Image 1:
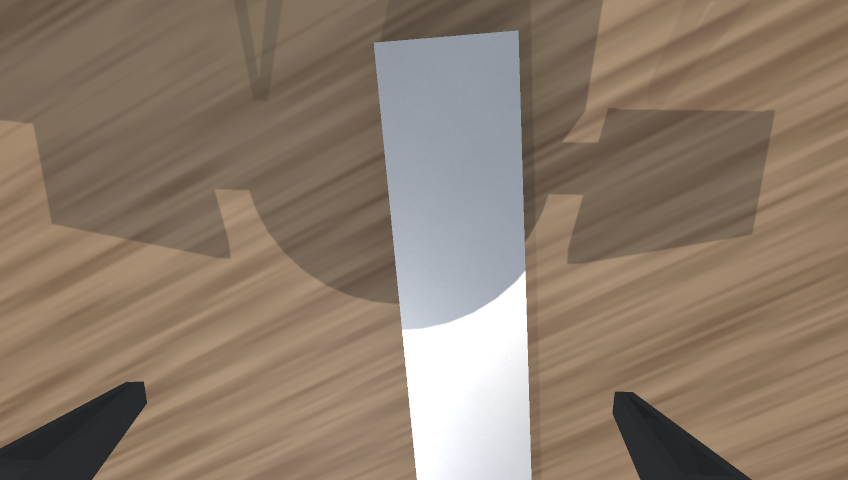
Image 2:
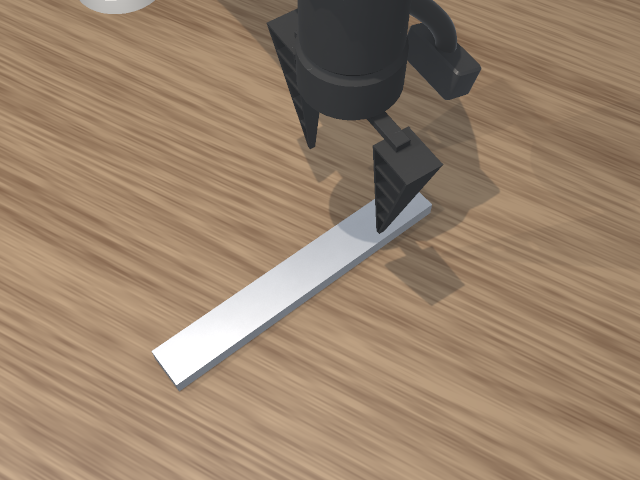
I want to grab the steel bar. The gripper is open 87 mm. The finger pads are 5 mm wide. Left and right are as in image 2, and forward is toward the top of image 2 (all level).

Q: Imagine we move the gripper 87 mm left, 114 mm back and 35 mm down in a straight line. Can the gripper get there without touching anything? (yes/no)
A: yes
